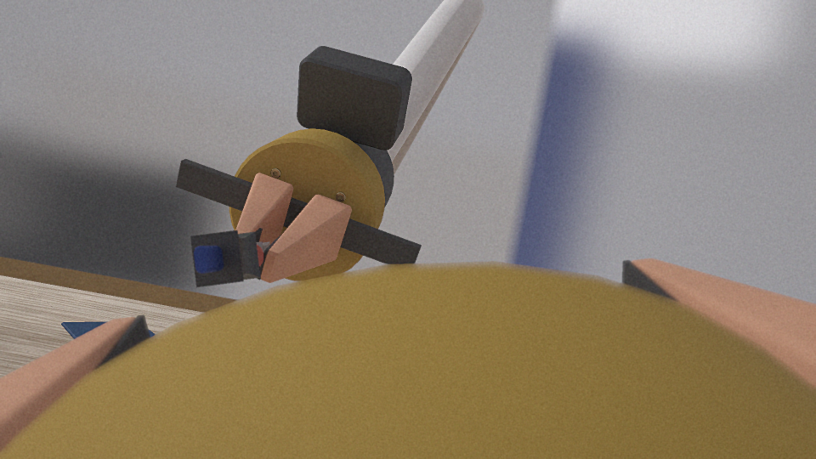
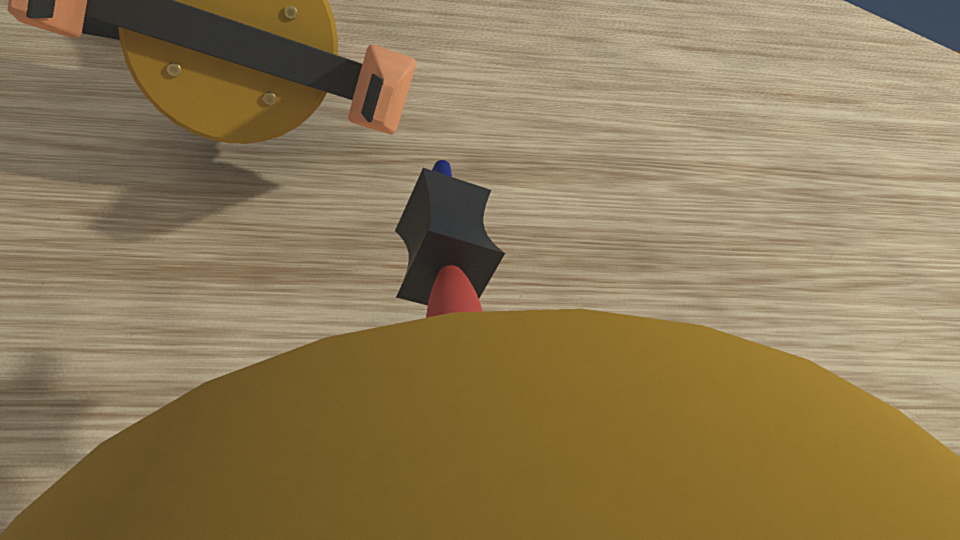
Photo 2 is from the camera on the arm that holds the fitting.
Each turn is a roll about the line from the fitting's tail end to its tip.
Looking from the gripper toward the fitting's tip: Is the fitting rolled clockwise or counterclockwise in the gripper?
clockwise

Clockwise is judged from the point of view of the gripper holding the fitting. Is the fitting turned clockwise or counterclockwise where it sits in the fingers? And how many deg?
clockwise, 27.4 degrees

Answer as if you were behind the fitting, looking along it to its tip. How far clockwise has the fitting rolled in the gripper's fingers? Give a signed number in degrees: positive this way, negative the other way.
27.4

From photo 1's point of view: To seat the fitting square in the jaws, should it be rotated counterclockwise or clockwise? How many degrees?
clockwise, 27.4 degrees
